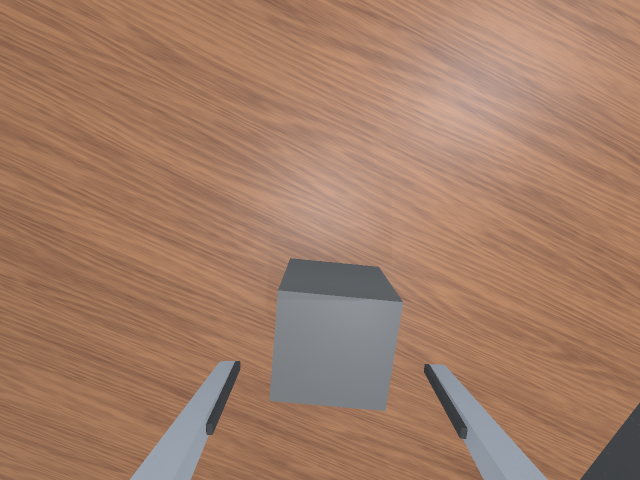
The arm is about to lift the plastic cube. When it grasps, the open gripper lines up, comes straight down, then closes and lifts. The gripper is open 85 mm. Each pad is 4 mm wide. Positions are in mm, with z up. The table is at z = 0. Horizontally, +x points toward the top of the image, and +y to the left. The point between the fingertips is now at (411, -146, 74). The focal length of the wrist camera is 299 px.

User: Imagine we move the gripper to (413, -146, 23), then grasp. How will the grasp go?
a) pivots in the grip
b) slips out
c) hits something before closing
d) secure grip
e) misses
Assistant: d
